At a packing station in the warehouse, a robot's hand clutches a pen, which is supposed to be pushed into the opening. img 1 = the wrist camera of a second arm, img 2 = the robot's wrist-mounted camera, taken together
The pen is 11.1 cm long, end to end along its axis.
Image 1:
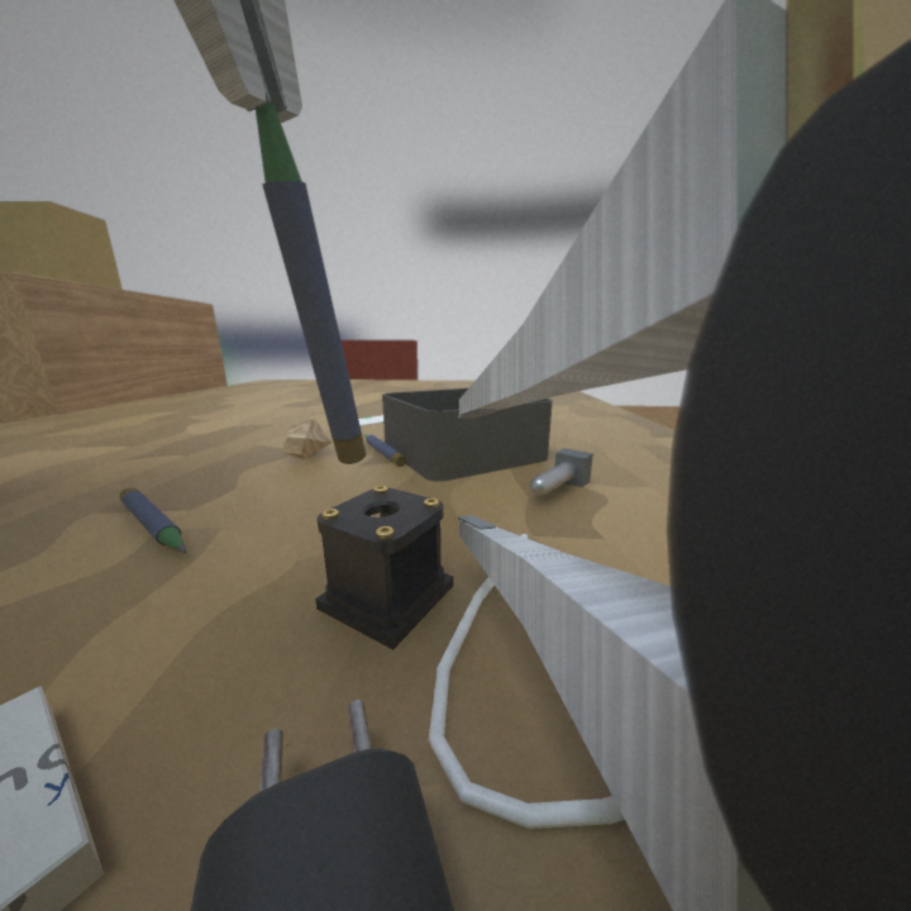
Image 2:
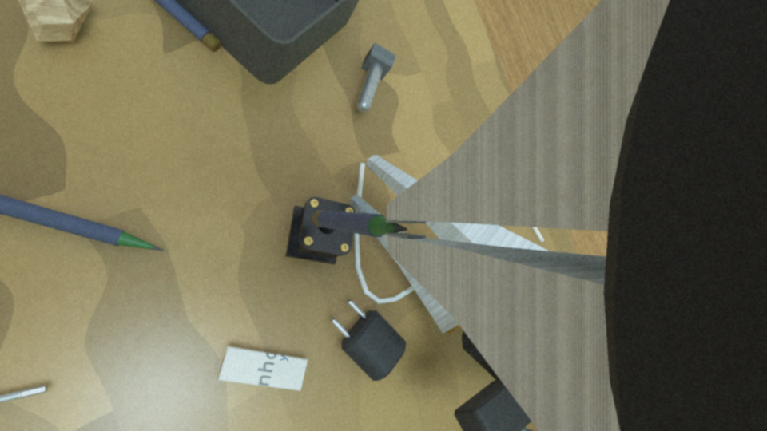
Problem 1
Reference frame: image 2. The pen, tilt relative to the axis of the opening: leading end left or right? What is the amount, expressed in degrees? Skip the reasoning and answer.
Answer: 3° left

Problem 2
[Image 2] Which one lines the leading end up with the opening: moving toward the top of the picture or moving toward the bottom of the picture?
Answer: Up

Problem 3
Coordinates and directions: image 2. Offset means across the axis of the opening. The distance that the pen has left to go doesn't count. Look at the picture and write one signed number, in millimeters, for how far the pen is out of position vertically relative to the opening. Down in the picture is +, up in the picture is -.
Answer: +1 mm

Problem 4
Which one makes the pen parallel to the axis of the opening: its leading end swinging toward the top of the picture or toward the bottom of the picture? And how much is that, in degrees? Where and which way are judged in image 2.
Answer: 15° down

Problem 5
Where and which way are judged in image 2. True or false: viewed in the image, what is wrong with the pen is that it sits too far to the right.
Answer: False
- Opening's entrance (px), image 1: [381, 508]
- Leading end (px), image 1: [352, 458]
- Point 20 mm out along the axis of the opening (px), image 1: [378, 460]
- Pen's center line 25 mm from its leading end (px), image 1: [337, 397]
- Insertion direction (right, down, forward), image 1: [0.00, 0.96, 0.29]
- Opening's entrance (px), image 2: [327, 224]
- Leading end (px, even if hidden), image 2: [319, 218]
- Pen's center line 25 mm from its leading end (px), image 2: [332, 220]
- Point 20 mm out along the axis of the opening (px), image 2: [336, 218]
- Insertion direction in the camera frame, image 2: [-0.43, 0.23, 0.87]
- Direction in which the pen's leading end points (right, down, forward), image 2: [-0.46, -0.03, 0.89]
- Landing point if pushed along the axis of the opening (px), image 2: [312, 224]
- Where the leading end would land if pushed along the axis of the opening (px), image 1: [356, 504]

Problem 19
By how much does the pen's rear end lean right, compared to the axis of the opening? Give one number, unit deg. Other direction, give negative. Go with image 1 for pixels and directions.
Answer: -7

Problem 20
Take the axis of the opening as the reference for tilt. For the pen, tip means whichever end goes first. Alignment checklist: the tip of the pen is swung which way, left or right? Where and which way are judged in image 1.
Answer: right

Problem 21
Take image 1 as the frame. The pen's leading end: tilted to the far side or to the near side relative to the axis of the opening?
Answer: Far side
